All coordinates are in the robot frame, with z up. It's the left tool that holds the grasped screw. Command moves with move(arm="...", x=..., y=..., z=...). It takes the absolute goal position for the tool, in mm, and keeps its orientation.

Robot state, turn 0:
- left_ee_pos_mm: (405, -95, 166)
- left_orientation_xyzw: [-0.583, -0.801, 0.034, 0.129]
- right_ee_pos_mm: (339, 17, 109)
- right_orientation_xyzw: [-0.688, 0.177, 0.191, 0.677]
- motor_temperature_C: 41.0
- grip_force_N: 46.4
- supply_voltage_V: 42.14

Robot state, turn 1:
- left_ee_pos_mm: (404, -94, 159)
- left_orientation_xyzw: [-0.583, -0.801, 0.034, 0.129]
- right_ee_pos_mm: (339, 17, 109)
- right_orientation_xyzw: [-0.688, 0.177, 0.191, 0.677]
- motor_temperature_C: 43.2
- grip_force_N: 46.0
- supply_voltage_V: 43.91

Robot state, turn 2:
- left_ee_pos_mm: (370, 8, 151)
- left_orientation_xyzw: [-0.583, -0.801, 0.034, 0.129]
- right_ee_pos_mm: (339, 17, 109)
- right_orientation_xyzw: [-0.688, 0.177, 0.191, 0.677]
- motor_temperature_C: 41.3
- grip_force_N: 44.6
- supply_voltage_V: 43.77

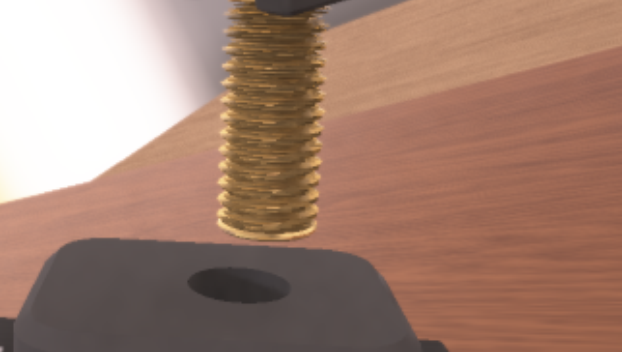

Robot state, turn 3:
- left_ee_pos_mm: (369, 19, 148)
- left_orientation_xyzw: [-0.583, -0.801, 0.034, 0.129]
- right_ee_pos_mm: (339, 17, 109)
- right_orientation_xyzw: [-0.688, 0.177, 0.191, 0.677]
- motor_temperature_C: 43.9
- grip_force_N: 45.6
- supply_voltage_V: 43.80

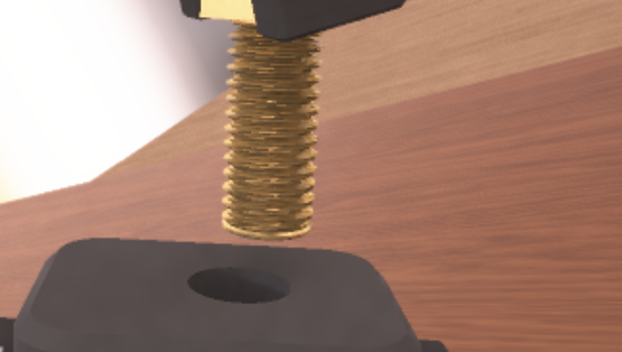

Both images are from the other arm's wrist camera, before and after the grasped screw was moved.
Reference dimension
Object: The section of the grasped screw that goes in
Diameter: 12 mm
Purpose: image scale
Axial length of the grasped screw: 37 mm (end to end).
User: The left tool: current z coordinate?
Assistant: 148
